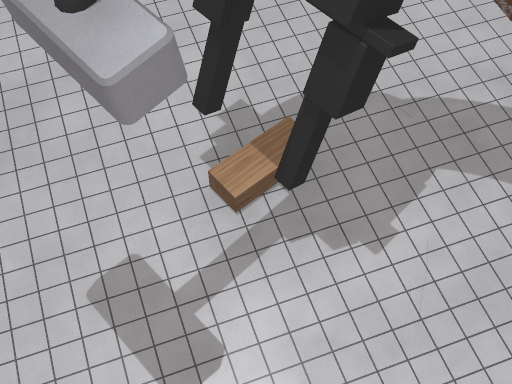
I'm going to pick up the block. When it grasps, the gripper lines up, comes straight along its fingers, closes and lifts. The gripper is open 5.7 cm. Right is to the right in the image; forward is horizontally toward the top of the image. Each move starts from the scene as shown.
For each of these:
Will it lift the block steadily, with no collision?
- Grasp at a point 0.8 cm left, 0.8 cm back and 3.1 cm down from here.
Yes
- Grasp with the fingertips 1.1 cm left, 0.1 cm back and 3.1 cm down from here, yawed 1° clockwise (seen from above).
Yes
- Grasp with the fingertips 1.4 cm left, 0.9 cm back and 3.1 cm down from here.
Yes
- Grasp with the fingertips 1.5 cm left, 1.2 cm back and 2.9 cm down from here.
Yes
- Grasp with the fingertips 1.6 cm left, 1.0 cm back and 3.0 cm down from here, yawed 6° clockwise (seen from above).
Yes
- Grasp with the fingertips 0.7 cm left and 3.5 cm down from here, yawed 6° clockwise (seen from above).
Yes
